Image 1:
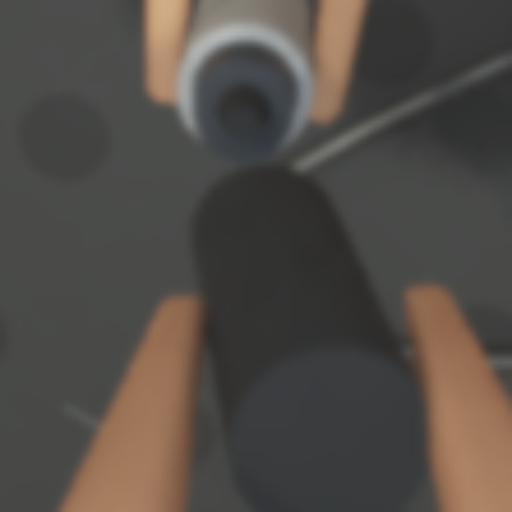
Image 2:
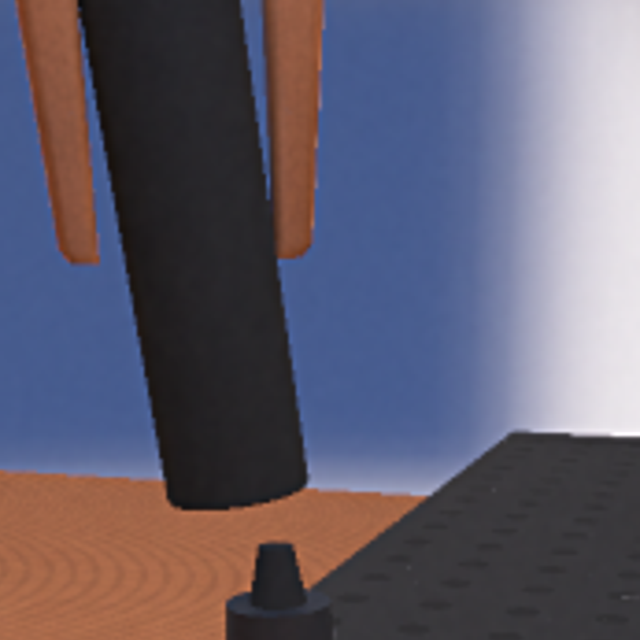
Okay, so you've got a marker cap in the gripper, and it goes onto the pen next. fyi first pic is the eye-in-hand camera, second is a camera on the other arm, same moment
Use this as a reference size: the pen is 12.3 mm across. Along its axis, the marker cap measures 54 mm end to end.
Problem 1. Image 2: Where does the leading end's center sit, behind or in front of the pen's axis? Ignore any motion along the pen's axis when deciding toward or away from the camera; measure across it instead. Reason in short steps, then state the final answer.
Image 2: leading end at (238, 493), pen at (275, 545)
Image 1: leading end at (265, 235), pen at (241, 124)
Let g be the gap along the axis, d the offset away from image 2's camera, and s the offset to the right in image 2
s ≈ -3.6 mm
In image 2 it looks 5.9 mm out along the axis: 0.97 g + 0.24 d = 5.9
In image 1 it looks 11.2 mm out along the axis: 0.24 g + 0.97 d + 0.01 s = 11.2
Solving: g = 3.4 mm, d = 10.7 mm
=> behind
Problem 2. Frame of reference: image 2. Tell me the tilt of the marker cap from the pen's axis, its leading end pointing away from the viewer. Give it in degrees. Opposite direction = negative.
1
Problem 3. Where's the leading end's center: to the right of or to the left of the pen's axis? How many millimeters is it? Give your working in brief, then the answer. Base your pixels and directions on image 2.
Leading end at (238, 493), pen at (275, 545)
Gap along the axis ≈ 3.5 mm
Pushed straight on, it lands at (240, 524)
Its miss has a component of 33.9 px to the left
Scale that way ≈ 9.35 px/mm
Offset = 33.9 / 9.35 = 3.6 mm
=> left, 3.6 mm
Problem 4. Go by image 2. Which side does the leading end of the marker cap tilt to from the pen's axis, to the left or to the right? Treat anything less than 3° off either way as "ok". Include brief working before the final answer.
Leading end at (238, 493)
30 mm back along its center line: (192, 206)
If it were straight, that would be at (223, 203)
The difference has a component of 30.4 px to the left
At about 9.81 px/mm, that's 30.4 / 9.81 = 3.1 mm
Its back end leans asin(3.1 / 30) = 6° that way, so its leading end points to the right
=> right
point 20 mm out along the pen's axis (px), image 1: (236, 174)
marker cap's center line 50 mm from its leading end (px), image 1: (325, 424)
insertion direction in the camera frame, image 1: [-0.08, -0.29, 0.95]
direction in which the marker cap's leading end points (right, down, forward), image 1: [-0.18, -0.29, 0.94]
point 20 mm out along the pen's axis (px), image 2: (266, 348)
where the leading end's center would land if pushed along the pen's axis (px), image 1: (266, 225)
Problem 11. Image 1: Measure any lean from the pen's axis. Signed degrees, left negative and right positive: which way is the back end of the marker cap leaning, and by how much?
+6°
